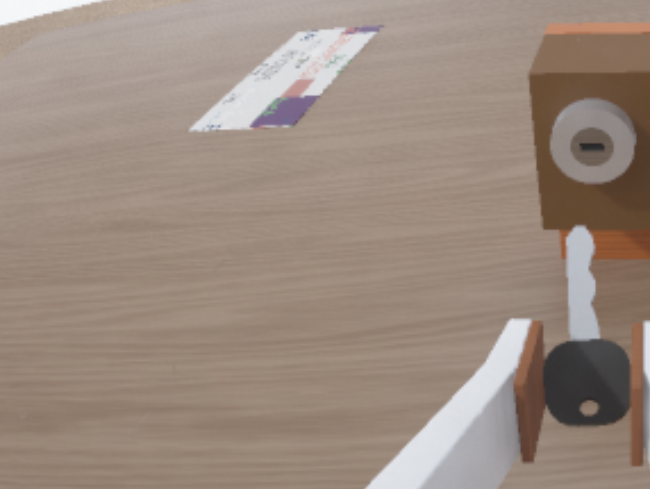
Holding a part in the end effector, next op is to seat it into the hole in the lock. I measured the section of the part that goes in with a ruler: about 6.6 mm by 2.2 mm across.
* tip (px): (580, 228)
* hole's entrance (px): (592, 147)
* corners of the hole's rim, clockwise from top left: (580, 143), (603, 143), (604, 150), (580, 151)
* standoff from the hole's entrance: 41.3 mm
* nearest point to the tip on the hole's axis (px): (580, 228)
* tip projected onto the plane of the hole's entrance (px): (591, 146)
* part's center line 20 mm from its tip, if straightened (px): (572, 280)
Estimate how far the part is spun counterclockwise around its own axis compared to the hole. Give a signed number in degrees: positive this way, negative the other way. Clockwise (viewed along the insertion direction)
-1
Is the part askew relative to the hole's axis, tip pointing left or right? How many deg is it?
9° left
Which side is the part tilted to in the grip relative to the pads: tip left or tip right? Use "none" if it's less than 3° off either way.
left
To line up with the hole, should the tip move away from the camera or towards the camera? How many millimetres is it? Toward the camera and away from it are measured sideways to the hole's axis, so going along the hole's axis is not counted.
0.1 mm away
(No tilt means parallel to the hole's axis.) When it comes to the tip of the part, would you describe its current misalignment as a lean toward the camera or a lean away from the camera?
Toward
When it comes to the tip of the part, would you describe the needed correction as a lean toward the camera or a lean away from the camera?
Away
